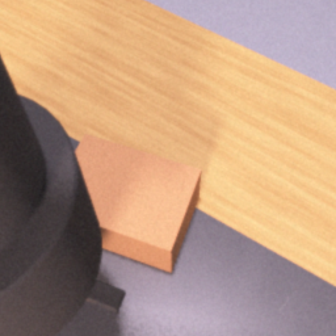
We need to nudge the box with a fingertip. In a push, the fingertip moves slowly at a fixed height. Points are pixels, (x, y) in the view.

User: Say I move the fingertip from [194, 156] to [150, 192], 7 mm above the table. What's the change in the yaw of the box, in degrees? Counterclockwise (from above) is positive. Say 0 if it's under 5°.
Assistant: 0
